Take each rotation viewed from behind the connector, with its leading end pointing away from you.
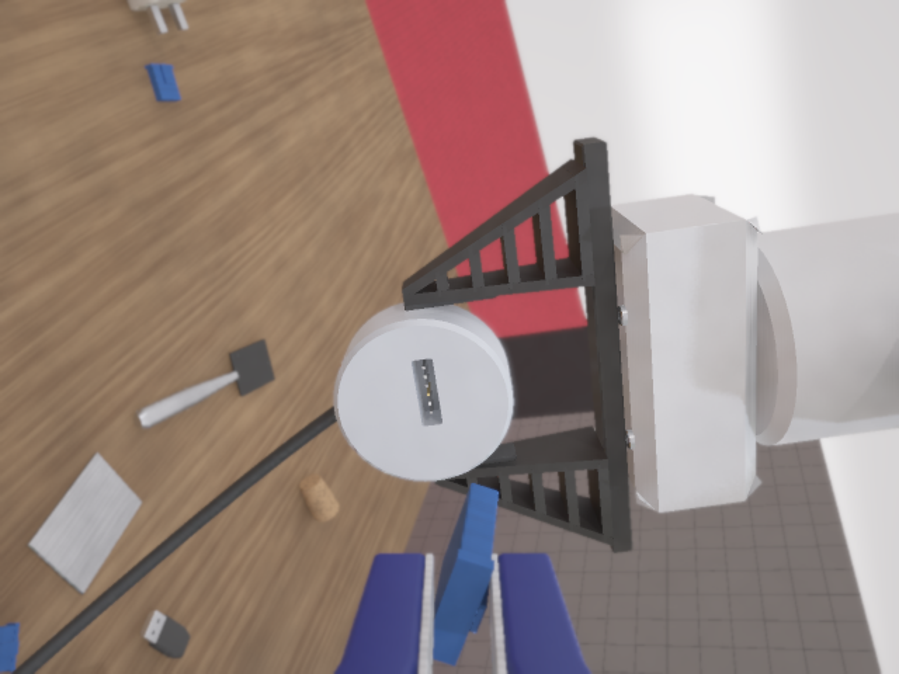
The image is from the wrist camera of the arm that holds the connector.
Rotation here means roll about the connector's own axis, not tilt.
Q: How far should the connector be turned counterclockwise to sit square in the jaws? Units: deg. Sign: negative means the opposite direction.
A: 17
